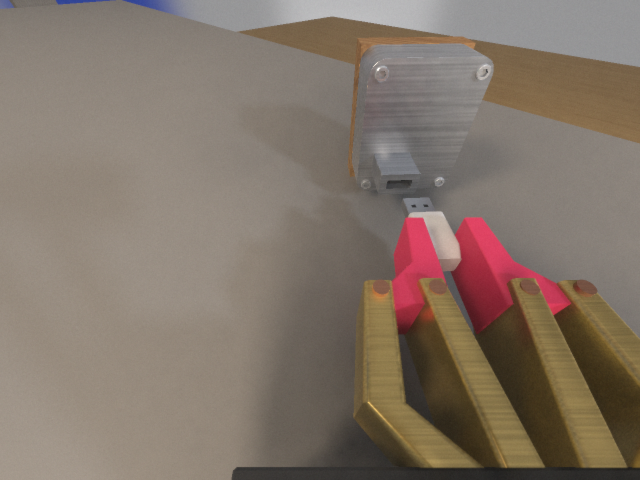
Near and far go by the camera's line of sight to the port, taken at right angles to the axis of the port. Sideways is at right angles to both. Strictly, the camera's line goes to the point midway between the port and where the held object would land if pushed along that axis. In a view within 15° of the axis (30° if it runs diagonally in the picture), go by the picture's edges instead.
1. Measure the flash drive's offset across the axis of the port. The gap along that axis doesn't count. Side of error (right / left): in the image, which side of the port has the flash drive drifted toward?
Right
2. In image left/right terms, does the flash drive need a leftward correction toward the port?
Yes
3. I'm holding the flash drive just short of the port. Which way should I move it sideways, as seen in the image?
Left.
